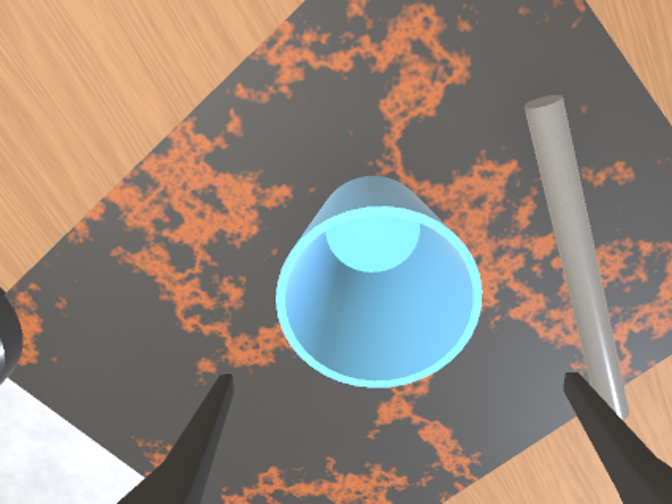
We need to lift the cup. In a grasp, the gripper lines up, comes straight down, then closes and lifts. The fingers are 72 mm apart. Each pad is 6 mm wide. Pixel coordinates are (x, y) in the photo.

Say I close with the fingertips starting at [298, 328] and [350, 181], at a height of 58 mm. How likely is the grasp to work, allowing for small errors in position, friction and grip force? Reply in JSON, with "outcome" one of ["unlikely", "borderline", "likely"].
{"outcome": "borderline"}
